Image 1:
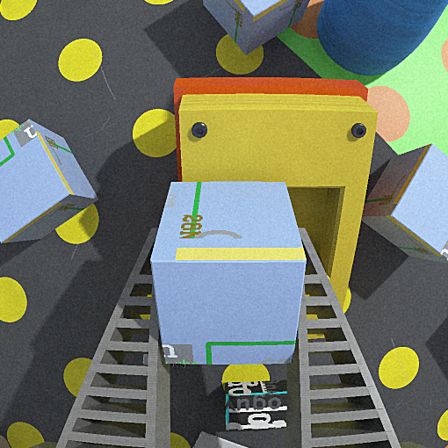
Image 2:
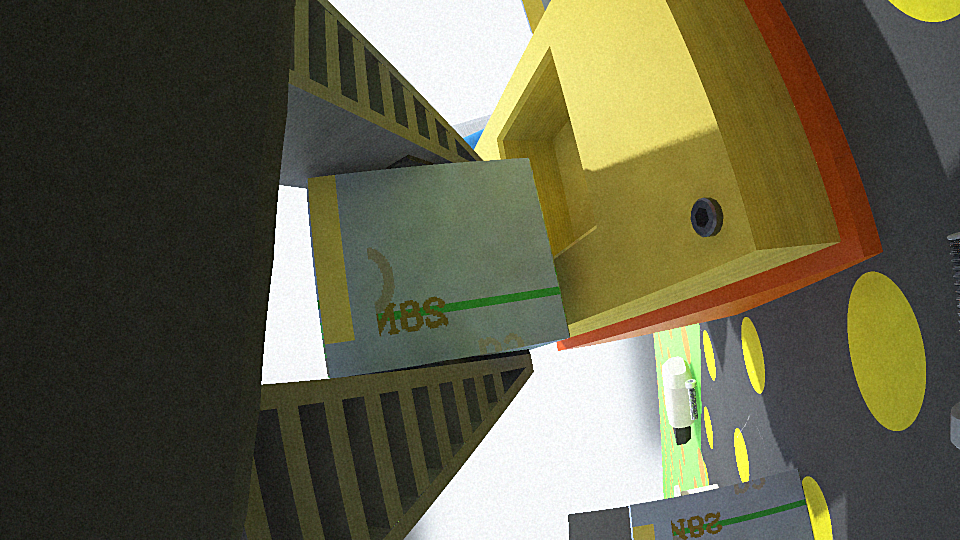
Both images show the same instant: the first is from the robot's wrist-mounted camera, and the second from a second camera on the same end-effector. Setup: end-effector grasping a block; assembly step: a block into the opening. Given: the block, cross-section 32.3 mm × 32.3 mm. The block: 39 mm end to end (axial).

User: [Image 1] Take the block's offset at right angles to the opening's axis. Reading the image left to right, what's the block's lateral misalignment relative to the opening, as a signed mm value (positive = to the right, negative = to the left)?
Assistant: -16.4 mm
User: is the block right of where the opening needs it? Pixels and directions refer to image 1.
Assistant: no
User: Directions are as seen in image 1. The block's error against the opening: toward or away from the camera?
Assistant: Toward
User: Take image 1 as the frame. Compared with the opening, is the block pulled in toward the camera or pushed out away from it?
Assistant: Pulled in
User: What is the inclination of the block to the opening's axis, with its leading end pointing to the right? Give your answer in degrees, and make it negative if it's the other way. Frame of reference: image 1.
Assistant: 2
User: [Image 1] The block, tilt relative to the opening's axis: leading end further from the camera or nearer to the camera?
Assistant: Further
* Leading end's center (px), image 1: (228, 229)
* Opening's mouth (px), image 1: (283, 237)
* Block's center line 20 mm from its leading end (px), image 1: (228, 269)
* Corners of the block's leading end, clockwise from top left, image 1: (171, 181), (285, 181), (278, 272), (178, 272)
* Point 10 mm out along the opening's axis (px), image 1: (288, 255)
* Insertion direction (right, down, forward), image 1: [-0.04, -0.52, 0.85]
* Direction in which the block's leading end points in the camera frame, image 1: [0.00, -0.50, 0.87]
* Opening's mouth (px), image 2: (536, 173)
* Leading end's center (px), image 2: (522, 267)
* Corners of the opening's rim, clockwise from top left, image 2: (549, 53), (592, 224), (523, 275), (498, 140)
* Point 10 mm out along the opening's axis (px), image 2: (488, 174)
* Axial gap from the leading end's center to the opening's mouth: 4.2 mm
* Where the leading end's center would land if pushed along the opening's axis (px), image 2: (541, 265)
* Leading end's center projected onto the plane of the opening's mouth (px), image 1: (227, 222)
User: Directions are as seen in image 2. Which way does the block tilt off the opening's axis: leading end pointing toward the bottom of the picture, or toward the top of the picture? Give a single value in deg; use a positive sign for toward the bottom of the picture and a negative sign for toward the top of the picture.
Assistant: -3
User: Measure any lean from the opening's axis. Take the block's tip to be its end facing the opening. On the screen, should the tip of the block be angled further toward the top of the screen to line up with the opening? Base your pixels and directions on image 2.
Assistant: No
